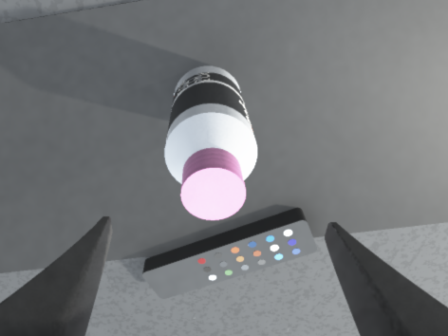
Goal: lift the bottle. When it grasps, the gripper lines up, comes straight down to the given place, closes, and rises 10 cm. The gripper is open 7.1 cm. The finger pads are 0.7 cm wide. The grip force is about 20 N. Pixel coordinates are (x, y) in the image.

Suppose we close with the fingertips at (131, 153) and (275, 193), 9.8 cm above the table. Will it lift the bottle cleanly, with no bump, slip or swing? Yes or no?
Yes
